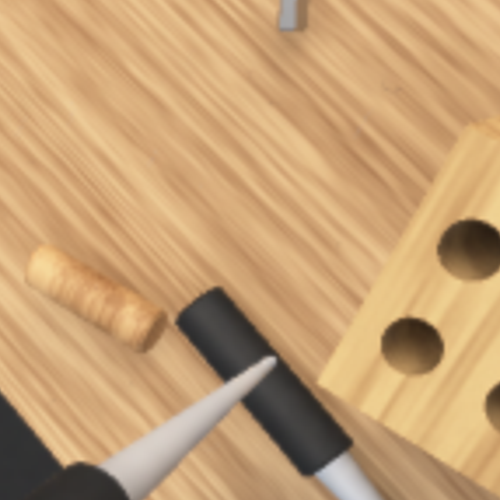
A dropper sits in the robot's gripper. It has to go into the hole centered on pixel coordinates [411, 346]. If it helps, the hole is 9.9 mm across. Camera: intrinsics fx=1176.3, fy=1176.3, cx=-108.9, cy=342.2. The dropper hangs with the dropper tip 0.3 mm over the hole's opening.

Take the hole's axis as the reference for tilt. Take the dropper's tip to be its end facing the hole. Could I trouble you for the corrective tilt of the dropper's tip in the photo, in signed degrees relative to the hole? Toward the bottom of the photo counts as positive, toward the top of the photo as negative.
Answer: +11°
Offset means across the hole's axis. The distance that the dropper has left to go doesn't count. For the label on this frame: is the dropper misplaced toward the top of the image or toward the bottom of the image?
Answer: Bottom
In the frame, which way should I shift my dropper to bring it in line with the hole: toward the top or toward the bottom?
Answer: top
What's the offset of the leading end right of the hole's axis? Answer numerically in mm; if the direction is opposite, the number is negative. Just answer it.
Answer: -22.8
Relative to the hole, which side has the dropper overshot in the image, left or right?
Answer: Left
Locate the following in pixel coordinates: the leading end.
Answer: (271, 360)
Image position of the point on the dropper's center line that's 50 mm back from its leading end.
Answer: (109, 493)
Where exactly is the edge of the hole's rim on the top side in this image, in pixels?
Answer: (415, 317)
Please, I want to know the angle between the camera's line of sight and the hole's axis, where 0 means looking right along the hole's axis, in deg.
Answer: 22°
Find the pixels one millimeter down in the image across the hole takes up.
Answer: 5.9
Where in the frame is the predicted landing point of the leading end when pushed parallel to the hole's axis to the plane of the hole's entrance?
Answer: (272, 360)
